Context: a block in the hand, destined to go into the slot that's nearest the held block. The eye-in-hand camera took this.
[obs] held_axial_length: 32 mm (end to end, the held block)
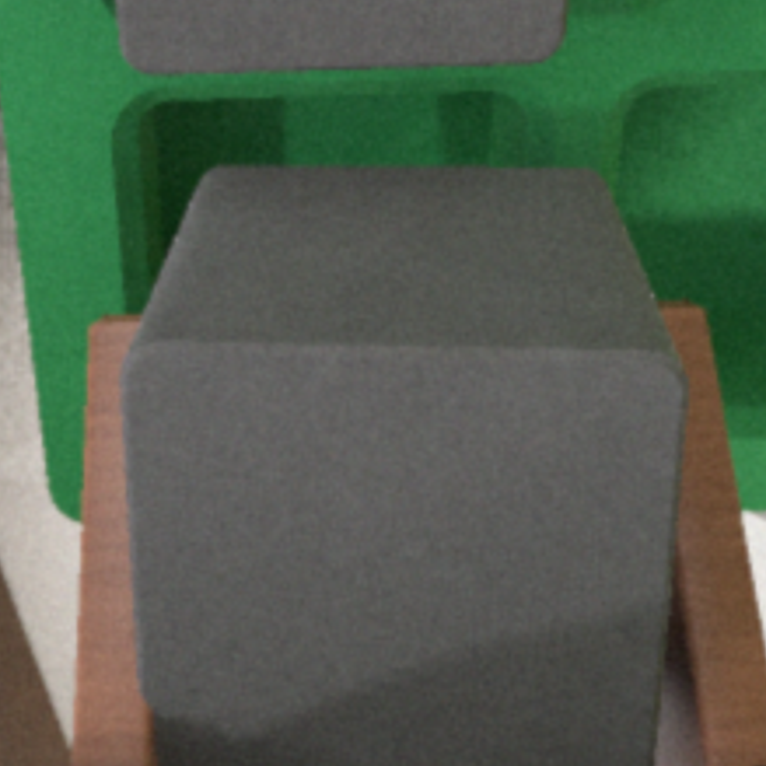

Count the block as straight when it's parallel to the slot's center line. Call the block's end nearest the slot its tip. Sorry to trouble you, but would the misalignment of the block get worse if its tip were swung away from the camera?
Yes
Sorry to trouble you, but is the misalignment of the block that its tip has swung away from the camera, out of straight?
Yes
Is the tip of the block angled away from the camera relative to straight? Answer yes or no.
yes
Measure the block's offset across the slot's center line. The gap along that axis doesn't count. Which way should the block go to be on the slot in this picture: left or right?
left
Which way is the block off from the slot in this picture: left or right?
right
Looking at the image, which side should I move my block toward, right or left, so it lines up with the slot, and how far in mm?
Left, 4.3 mm
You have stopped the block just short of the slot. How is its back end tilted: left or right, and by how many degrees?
Left, 4°
